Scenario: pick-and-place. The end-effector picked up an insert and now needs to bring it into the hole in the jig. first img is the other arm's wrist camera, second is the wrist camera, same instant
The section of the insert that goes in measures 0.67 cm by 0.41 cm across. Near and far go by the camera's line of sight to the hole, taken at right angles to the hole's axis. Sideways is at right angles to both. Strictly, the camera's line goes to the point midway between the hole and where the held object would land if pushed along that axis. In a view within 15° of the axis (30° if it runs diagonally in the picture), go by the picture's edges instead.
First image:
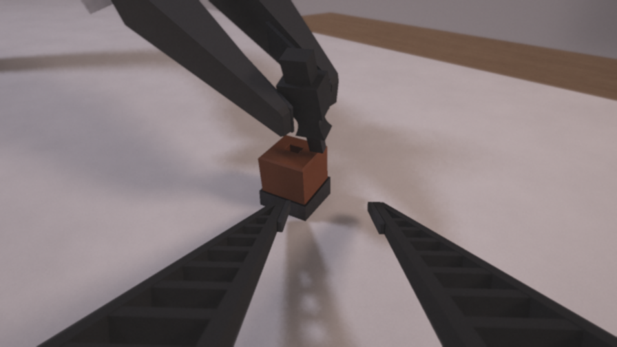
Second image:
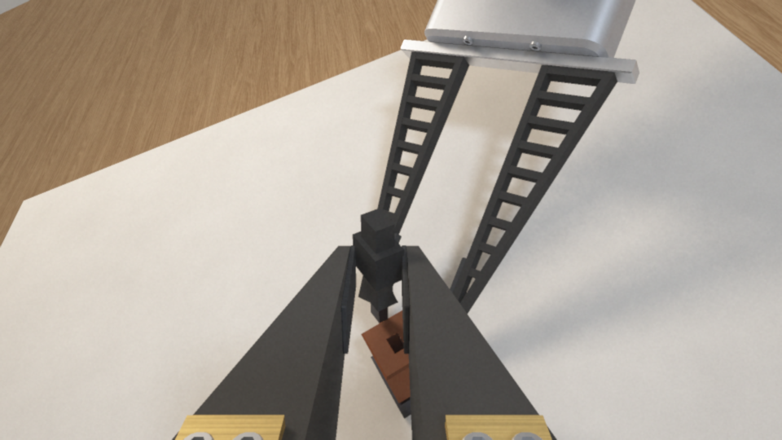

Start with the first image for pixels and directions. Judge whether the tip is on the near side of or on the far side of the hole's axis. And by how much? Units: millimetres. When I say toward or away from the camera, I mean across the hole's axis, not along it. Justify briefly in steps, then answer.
The first image: tip at (318, 149), hole at (293, 148)
The second image: tip at (379, 316), hole at (396, 343)
Let g be the gap along the axis, d the offset away from the first image's camera, and s the offset to the right in the first image
s ≈ 11.2 mm
In the first image it looks -1.1 mm out along the axis: 0.84 g + 0.54 d - 0.02 s = -1.1
In the second image it looks 12.3 mm out along the axis: 0.56 g - 0.48 d + 0.67 s = 12.3
Solving: g = 3.1 mm, d = -6.4 mm
So: 6.4 mm to the near side

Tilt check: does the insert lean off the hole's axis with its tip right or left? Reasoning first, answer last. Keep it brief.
Tip at (318, 149)
30 mm back along its center line: (306, 97)
If it were straight, that would be at (316, 87)
The difference has a component of 11.2 px left
At about 2.51 px/mm, that's 11.2 / 2.51 = 4.5 mm
Its rear end leans asin(4.5 / 30) = 9° that way, so its tip points right
So: Right

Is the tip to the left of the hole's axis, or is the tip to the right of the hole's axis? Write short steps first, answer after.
Tip at (318, 149), hole at (293, 148)
Gap along the axis ≈ 3.0 mm
Pushed straight in, it lands at (318, 154)
Its miss has a component of 24.0 px right
Scale that way ≈ 2.14 px/mm
Offset = 24.0 / 2.14 = 11.2 mm
So: Right

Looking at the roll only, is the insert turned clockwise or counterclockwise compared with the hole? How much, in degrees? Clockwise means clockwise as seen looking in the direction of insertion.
6° counterclockwise

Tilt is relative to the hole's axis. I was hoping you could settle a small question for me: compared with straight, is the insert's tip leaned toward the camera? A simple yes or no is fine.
No

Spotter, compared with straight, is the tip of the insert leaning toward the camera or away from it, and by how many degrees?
Away from the camera, 14°

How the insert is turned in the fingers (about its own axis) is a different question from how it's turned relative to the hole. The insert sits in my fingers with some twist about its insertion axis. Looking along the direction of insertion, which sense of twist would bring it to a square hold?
Clockwise

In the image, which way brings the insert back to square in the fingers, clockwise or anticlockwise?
clockwise
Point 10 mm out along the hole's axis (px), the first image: (292, 130)
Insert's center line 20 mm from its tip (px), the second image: (378, 280)
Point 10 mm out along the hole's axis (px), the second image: (389, 329)
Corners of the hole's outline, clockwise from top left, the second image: (386, 339), (397, 332), (406, 346), (394, 353)
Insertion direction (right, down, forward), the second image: [0.25, 0.68, 0.69]
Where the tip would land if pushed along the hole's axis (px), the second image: (381, 320)

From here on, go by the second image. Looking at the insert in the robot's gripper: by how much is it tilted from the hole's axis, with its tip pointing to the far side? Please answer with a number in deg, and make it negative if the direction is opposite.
-1
